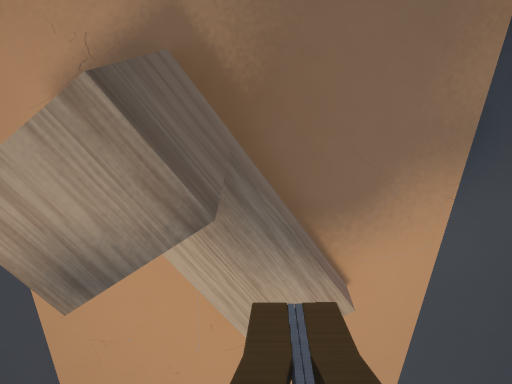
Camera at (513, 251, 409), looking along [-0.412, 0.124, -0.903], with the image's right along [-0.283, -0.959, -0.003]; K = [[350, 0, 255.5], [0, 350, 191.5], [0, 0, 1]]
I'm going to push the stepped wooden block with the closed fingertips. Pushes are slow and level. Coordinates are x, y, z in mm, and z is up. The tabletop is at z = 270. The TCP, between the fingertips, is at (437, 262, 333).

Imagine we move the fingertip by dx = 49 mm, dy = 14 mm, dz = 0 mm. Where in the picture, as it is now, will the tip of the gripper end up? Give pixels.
(187, 178)

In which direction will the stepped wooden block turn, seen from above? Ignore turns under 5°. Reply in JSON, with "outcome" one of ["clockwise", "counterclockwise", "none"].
{"outcome": "counterclockwise"}

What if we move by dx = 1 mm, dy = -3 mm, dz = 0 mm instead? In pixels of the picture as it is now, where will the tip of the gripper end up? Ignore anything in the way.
(302, 310)

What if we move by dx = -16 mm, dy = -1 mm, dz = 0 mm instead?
(310, 352)

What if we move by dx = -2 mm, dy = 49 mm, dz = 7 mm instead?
(133, 375)
